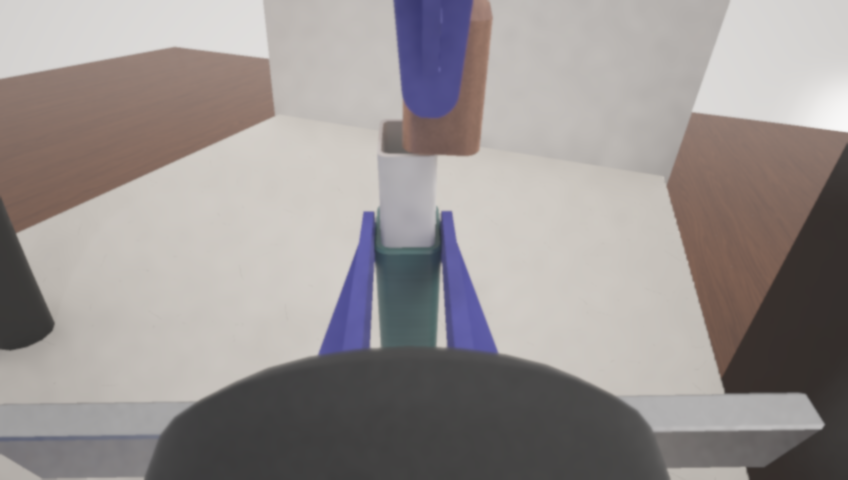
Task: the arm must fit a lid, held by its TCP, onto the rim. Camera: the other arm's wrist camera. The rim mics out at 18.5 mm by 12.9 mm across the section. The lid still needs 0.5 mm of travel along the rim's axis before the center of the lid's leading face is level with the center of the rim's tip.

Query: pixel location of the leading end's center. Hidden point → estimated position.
(442, 134)
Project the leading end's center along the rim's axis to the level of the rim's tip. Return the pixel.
(442, 136)
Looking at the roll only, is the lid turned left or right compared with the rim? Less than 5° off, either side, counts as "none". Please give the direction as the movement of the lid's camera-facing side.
Left
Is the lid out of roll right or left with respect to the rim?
Left
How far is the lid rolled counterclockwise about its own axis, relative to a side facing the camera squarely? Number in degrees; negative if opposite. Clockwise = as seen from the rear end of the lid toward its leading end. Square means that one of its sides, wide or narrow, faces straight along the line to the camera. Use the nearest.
-2
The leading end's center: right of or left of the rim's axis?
Right
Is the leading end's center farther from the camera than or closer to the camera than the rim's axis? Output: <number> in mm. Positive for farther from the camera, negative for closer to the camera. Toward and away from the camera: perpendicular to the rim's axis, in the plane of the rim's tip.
+0.3
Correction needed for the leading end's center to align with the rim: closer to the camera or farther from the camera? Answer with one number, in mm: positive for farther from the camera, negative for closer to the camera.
-0.3
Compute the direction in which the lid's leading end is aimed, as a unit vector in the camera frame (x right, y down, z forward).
[-0.02, 0.81, 0.59]
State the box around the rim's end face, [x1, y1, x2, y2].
[376, 118, 438, 156]
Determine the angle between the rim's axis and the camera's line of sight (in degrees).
64°
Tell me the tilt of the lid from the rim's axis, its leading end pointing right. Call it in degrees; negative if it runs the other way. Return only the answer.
0
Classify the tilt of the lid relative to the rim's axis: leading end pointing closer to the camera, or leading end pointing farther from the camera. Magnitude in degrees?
Closer, 2°
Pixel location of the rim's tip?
(407, 136)
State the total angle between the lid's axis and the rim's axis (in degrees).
2°
